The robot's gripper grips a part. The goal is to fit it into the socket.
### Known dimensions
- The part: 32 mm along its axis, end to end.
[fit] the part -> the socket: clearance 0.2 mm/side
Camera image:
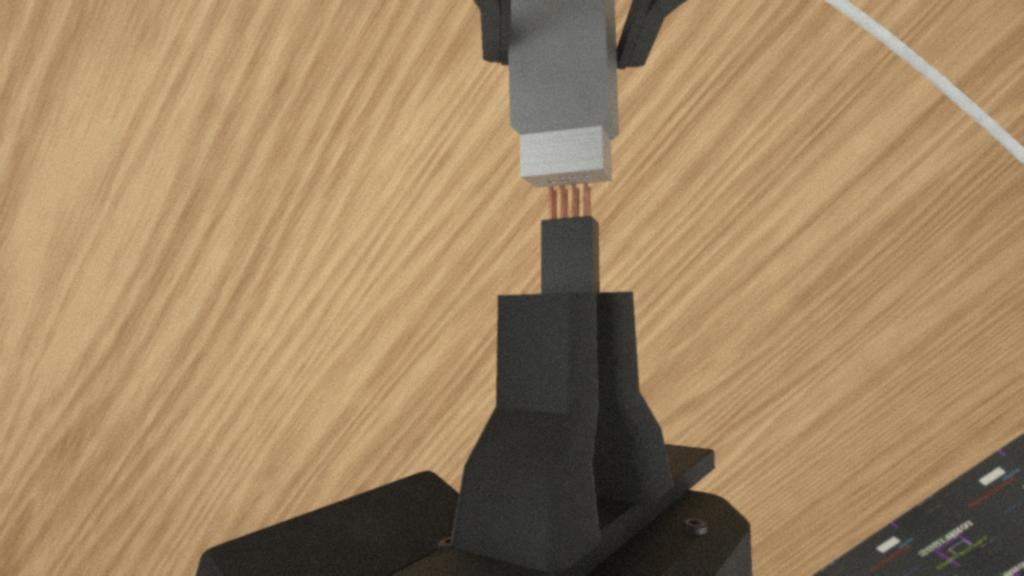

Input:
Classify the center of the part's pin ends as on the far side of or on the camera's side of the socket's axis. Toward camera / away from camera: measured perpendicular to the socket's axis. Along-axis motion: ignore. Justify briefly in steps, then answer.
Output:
Tip at (569, 187), socket at (567, 179)
Gap along the axis ≈ 0.3 mm
Pushed straight in, it lands at (569, 185)
Its miss has a component of 6.6 px away from the camera
Scale that way ≈ 1.03 px/mm
Offset = 6.6 / 1.03 = 6.4 mm
Final answer: Far side
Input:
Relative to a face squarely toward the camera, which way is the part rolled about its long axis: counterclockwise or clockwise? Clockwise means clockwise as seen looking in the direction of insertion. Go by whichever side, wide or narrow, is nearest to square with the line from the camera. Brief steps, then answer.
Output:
Across its tip, its midline runs from (551, 189) to (588, 185)
Square to the camera, that would run from (550, 187) to (589, 186)
So it's rolled about 15° counterclockwise
Final answer: Counterclockwise
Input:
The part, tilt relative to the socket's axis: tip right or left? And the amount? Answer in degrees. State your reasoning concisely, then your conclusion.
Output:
Tip at (569, 187)
20 mm back along its center line: (570, 279)
If it were straight, that would be at (572, 279)
The difference has a component of 1.7 px left
At about 4.73 px/mm, that's 1.7 / 4.73 = 0.4 mm
Its tail end leans asin(0.4 / 20) = 1° that way, so its tip points right
Final answer: 1 deg right
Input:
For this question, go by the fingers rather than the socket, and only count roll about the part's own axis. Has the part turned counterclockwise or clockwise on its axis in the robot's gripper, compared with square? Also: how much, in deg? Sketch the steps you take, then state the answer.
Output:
Across its tip, its midline runs from (551, 189) to (588, 185)
Square in the fingers, that would run from (553, 190) to (587, 183)
So it's rolled about 15° clockwise
Final answer: 15 deg clockwise
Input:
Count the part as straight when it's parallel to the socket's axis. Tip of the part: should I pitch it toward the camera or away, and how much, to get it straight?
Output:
Toward, 5°
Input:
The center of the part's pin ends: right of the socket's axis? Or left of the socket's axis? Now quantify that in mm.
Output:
0.4 mm right
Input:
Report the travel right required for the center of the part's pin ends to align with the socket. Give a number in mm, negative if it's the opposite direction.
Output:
-0.4
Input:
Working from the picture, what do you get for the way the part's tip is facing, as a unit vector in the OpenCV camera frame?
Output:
[0.00, -0.99, 0.14]
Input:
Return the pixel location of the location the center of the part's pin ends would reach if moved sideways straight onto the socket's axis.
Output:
(567, 180)
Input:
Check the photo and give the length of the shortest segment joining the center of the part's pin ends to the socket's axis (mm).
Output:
6.4
